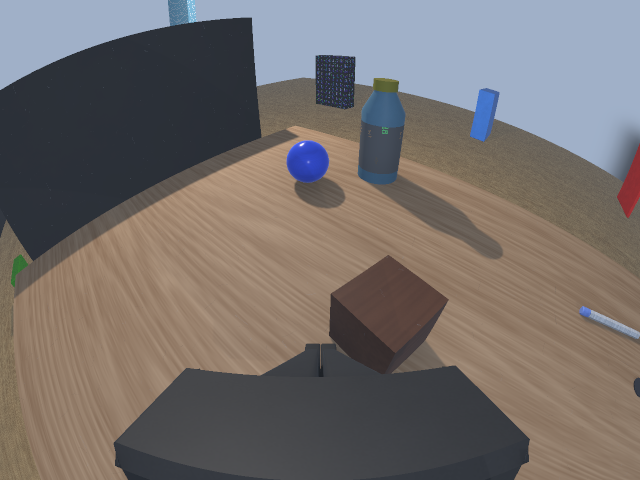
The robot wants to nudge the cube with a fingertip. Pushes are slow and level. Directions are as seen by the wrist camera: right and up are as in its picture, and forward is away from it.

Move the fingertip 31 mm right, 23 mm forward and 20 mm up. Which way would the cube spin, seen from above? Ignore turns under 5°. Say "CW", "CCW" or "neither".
CW

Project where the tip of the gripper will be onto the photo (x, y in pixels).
(369, 310)

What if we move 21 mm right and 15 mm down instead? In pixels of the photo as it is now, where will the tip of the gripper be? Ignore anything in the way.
(356, 377)

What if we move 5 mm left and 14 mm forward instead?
(313, 346)
